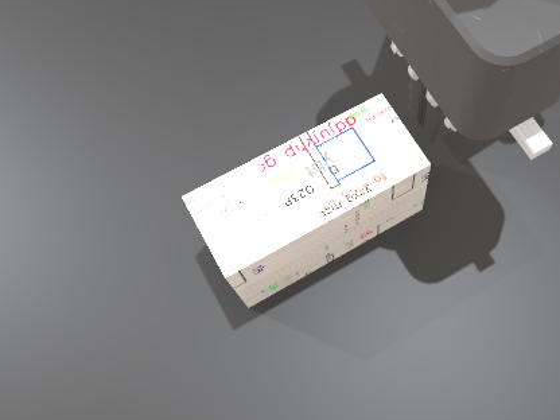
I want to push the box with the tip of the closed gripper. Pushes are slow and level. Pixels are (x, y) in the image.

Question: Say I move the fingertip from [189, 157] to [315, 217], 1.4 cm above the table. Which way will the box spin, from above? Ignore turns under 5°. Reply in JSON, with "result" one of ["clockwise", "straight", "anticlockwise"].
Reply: {"result": "anticlockwise"}
